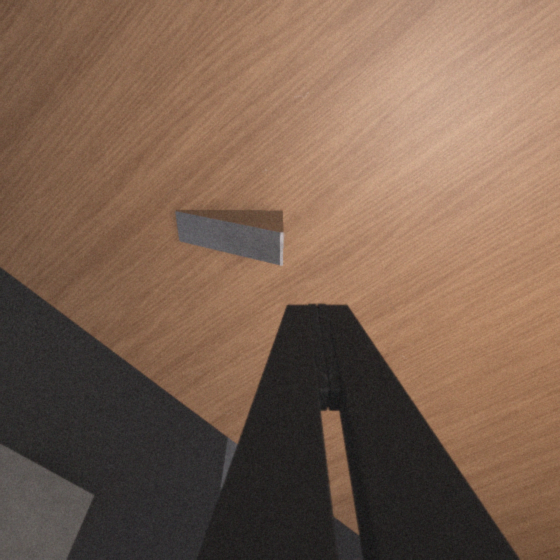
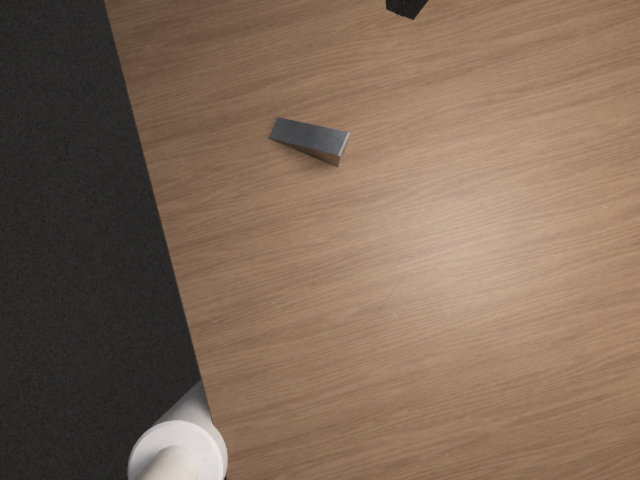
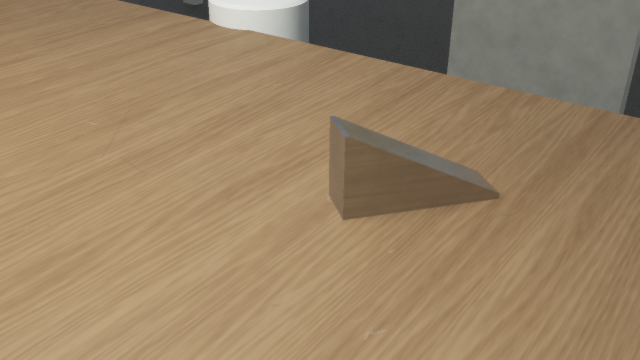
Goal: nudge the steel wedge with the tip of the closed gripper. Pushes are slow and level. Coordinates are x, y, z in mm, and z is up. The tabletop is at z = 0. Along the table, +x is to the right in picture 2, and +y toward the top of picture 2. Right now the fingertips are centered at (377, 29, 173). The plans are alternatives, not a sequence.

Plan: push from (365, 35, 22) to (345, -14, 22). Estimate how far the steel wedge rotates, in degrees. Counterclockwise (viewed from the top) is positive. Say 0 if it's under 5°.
-33

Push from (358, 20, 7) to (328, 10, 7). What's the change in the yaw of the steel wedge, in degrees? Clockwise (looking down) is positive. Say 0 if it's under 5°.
0

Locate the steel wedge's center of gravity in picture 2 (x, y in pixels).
(317, 142)
